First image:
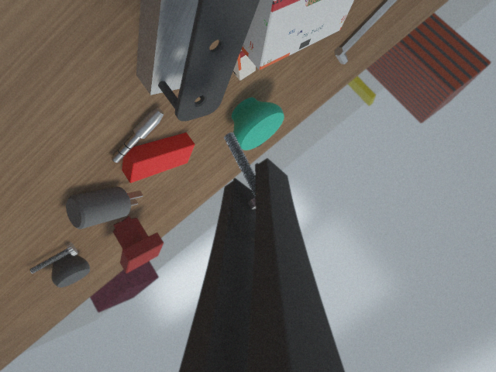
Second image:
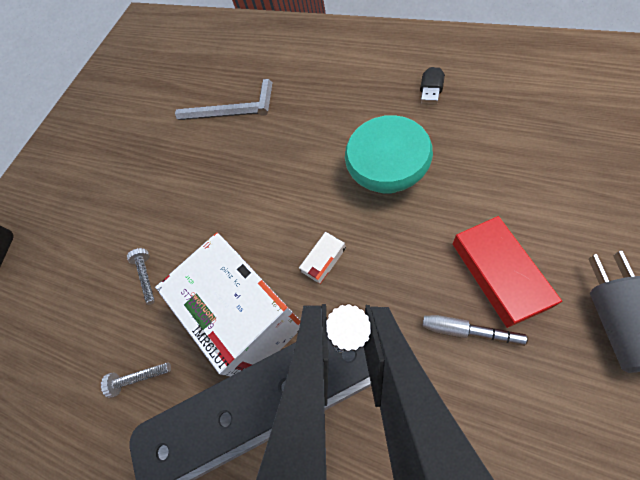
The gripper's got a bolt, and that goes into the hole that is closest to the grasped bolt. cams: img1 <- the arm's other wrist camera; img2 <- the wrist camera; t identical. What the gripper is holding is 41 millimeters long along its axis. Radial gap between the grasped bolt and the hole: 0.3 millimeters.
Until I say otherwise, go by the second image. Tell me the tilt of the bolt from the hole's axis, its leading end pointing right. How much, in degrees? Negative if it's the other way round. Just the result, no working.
-10
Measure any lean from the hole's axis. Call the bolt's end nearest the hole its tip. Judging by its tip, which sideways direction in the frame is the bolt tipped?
Left
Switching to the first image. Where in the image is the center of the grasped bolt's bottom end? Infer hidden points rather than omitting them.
(228, 135)
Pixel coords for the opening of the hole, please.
(200, 101)
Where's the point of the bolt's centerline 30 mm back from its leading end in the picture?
(254, 184)
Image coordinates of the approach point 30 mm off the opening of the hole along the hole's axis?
(231, 141)
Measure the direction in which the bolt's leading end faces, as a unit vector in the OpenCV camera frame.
[-0.45, -0.88, 0.16]
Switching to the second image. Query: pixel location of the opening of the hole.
(348, 354)
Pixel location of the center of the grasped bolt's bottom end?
(340, 345)
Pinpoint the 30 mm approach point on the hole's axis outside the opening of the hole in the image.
(341, 344)
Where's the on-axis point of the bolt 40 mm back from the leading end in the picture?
(348, 327)
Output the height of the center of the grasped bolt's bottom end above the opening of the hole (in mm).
26.2 mm
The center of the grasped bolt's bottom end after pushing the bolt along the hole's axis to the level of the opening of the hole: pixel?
(346, 354)
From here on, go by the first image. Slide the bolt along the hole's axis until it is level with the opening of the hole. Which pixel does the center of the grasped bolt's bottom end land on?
(201, 100)
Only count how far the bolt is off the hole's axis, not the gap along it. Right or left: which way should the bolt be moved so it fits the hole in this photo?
left
